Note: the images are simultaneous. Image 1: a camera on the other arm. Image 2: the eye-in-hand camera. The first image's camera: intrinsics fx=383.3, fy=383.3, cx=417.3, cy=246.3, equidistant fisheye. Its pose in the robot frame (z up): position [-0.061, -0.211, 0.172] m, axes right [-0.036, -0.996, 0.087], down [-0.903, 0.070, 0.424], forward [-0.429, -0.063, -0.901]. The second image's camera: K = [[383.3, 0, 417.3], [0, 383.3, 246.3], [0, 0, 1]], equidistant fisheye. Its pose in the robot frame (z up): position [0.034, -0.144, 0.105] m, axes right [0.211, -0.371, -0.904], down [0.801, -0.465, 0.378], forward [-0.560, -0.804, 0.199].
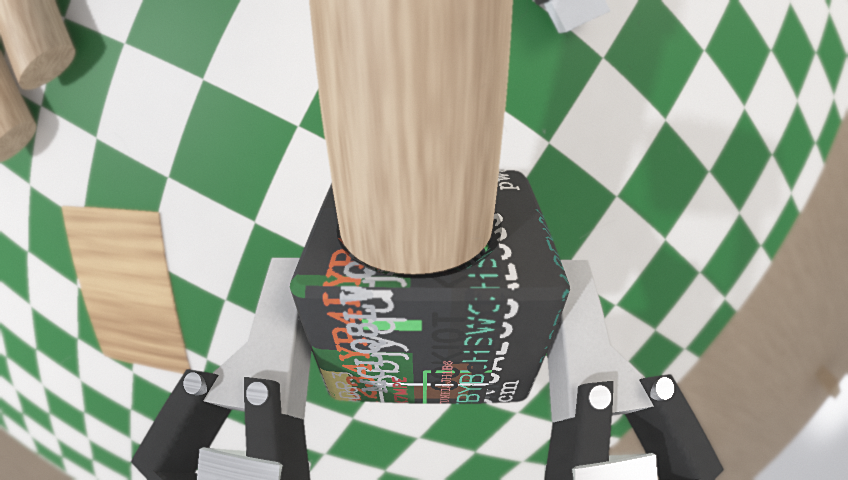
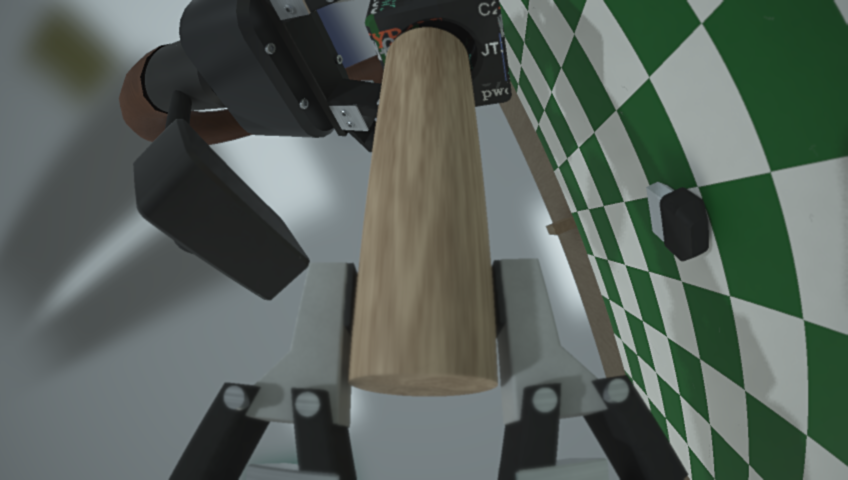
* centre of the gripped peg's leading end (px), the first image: [415, 221]
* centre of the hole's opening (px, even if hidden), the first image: [419, 221]
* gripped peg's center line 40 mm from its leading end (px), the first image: [410, 4]
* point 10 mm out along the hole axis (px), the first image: [418, 178]
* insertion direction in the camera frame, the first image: [0.02, 0.78, 0.63]
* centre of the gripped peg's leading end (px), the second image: [427, 62]
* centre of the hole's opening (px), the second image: [436, 58]
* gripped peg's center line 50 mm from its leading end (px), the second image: [426, 164]
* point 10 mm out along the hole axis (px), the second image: [437, 73]
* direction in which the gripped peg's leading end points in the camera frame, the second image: [0.02, -0.87, 0.50]
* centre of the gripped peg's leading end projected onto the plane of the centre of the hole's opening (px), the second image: [427, 59]
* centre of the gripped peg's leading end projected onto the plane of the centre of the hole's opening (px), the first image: [416, 231]
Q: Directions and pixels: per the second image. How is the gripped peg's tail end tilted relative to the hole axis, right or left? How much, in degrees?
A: left, 1°
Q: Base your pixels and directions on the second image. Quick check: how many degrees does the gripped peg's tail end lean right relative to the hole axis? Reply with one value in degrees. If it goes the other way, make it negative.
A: -1
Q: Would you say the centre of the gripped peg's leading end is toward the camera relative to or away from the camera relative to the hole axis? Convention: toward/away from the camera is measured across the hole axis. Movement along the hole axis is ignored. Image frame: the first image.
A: toward
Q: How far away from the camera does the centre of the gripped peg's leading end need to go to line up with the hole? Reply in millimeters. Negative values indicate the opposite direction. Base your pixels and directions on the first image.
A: 3.5
